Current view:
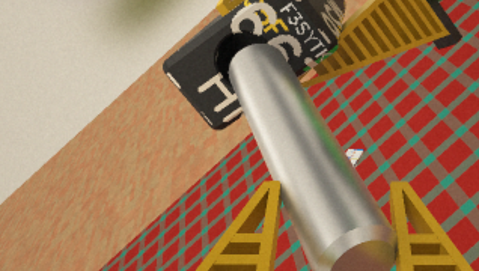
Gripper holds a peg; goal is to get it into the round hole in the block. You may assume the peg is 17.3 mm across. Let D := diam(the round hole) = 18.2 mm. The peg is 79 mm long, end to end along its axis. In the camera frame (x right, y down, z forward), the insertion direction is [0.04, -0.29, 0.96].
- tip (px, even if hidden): (256, 66)
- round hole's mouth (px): (245, 61)
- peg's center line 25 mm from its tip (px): (279, 111)
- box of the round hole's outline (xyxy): [215, 32, 274, 89]
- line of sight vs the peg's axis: 32°
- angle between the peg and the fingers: 22°
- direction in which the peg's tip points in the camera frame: [-0.38, -0.46, 0.80]
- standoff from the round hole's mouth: 4 mm
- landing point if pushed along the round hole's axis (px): (258, 62)
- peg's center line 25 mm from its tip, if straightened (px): (237, 95)
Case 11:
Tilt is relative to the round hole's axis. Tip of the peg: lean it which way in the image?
Right
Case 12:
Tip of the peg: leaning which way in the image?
Left
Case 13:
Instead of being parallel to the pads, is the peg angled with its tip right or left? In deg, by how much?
left, 22°
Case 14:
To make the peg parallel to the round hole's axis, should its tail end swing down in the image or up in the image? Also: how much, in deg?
up, 12°
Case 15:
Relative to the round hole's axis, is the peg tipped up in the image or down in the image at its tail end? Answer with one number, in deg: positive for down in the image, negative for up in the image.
12
